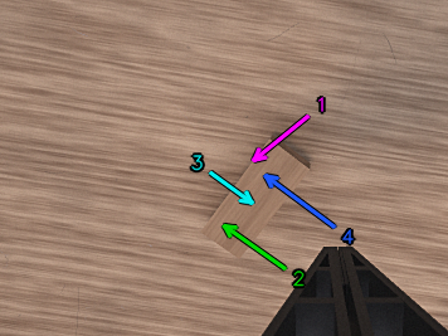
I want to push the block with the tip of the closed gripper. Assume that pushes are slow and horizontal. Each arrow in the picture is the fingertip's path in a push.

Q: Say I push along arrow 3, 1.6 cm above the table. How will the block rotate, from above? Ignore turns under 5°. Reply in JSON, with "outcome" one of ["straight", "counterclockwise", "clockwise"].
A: {"outcome": "counterclockwise"}
